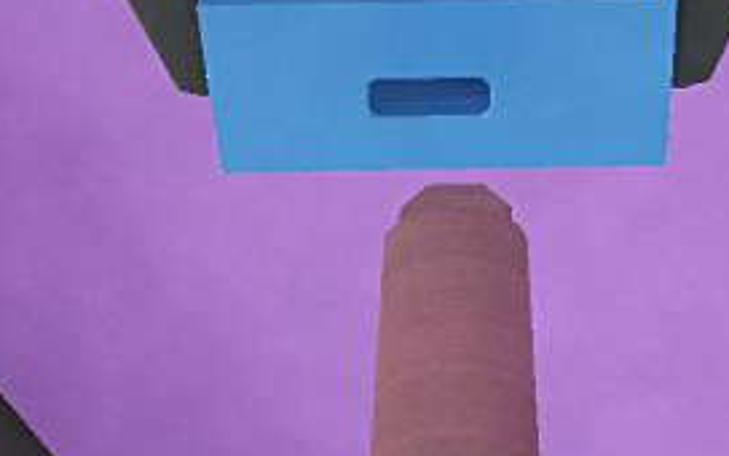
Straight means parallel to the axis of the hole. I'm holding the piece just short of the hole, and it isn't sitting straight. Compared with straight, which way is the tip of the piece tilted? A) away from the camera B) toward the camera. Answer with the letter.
A
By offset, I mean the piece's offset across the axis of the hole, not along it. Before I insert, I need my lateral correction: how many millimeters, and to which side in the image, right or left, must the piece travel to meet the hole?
3.1 mm, left
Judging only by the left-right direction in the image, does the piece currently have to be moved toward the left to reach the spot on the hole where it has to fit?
Yes
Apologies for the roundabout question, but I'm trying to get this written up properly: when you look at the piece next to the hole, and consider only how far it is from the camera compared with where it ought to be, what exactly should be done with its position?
Move it closer to the camera
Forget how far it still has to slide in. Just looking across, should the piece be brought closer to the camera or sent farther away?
closer
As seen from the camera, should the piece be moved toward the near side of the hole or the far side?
near
